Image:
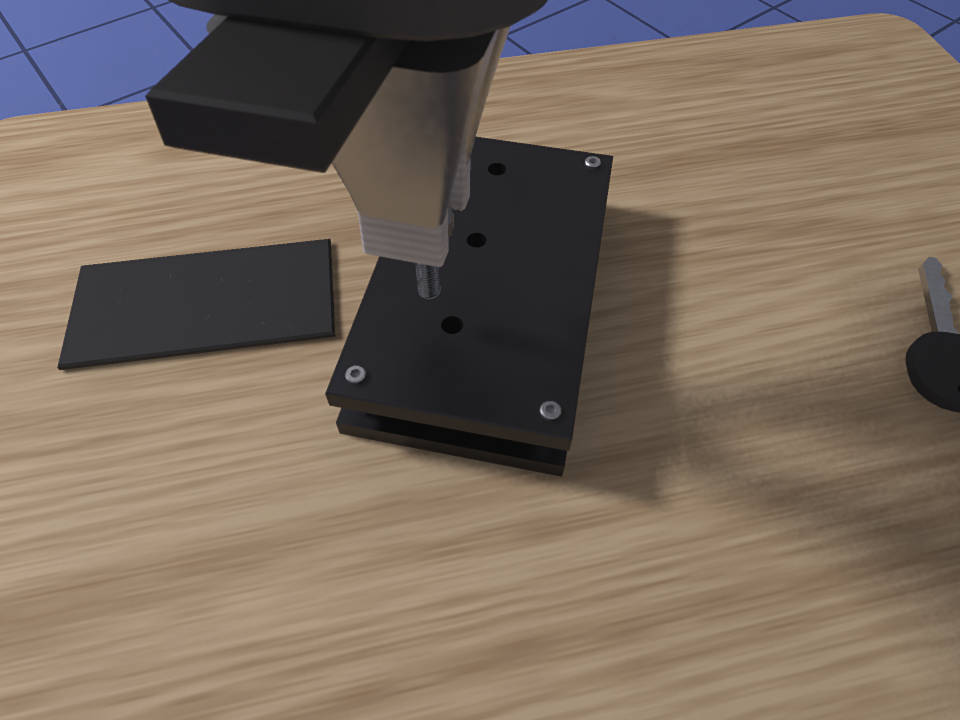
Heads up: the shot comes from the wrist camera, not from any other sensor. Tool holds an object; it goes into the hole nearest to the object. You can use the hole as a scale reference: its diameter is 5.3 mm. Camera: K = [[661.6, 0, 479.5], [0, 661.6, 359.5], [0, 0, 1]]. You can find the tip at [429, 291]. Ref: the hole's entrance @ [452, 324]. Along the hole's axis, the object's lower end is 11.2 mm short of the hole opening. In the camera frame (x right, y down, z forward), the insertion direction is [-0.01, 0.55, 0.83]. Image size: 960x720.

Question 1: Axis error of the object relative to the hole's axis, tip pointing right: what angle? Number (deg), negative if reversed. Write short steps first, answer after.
Tip at [429, 291]
10 mm back along its center line: [426, 260]
If it were straight, that would be at [426, 260]
The difference has a component of 0.0 px left
At about 4.78 px/mm, that's 0.0 / 4.78 = 0.0 mm
Its upper end leans asin(0.0 / 10) = 0° that way
So: 0

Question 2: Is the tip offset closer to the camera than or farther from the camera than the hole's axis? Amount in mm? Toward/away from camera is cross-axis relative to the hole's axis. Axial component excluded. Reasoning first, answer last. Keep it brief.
Tip at [429, 291], hole at [452, 324]
Gap along the axis ≈ 11.2 mm
Pushed straight in, it lands at [432, 321]
Its miss has a component of 4.9 px farther from the camera
Scale that way ≈ 3.4 px/mm
Offset = 4.9 / 3.4 = 1.4 mm
So: 1.4 mm farther

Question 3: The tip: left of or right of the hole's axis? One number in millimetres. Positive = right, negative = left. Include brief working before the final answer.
Tip at [429, 291], hole at [452, 324]
Gap along the axis ≈ 11.2 mm
Pushed straight in, it lands at [432, 321]
Its miss has a component of 19.7 px left
Scale that way ≈ 4.24 px/mm
Offset = 19.7 / 4.24 = 4.6 mm
So: -4.6

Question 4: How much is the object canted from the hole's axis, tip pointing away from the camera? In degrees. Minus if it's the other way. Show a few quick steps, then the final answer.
If it were straight, the object would be seen about 40° from end-on
It's seen about 40° from end-on
Its upper end leans 40 - 40 = 0°
So: 0

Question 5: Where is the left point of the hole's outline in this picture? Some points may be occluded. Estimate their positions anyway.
[441, 325]

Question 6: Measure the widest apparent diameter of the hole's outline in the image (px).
22

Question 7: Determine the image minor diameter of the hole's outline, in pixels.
18

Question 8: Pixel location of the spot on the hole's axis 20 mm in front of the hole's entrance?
[449, 268]
